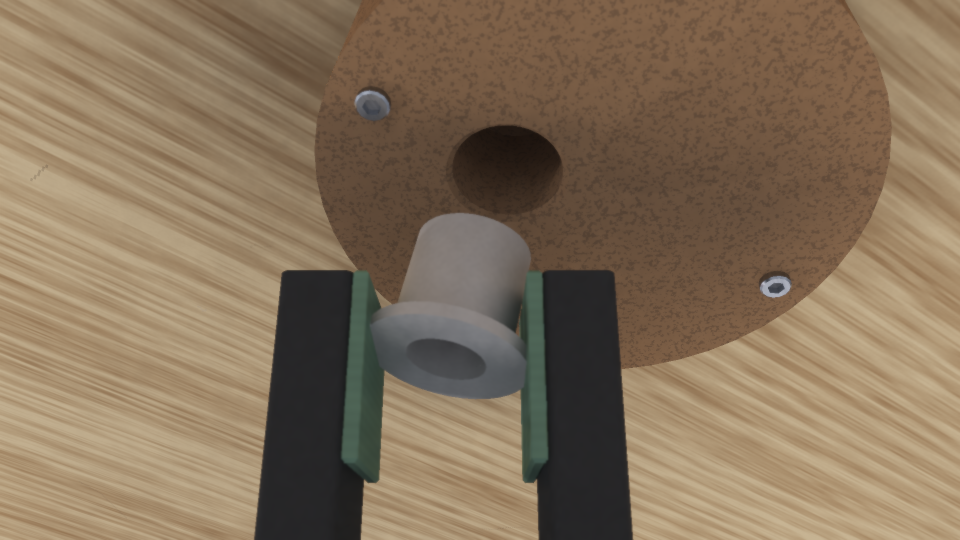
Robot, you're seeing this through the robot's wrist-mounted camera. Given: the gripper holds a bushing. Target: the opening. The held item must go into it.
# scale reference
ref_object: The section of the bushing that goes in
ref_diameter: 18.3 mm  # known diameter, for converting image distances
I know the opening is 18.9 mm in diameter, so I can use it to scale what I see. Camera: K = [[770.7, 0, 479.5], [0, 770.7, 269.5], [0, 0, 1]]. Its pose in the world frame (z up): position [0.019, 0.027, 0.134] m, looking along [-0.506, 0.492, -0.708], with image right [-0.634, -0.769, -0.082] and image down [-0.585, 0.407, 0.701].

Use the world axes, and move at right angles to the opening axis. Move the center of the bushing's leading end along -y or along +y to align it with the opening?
-y

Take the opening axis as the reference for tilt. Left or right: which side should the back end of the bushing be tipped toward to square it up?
Right

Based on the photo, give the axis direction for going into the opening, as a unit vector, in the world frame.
[0.00, 0.00, -1.00]

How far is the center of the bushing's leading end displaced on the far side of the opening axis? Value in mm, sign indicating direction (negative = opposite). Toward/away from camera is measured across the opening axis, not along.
3.8

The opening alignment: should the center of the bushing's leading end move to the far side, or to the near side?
near side

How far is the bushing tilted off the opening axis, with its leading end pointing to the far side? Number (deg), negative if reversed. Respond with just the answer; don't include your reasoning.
-11

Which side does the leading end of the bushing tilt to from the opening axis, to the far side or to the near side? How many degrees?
near side, 11°

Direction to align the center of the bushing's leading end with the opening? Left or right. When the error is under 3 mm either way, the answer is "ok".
right

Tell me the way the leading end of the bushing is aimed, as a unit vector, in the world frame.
[0.07, -0.21, -0.97]

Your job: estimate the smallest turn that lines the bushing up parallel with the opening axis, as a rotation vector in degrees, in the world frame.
[12, 4, 0]

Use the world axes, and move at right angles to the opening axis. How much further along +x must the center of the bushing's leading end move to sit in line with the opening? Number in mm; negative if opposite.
-0.1
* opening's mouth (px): (507,175)
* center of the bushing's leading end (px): (474,249)
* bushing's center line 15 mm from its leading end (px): (453,330)
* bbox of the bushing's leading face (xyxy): [418, 213, 530, 282]
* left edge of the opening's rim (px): (451,169)
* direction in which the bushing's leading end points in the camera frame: [0.20, -0.81, 0.55]
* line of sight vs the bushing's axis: 55°
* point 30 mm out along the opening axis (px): (495,305)
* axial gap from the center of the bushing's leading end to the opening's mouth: 15.1 mm
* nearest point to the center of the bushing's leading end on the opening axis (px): (501,235)
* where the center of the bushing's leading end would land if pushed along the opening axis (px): (481,190)
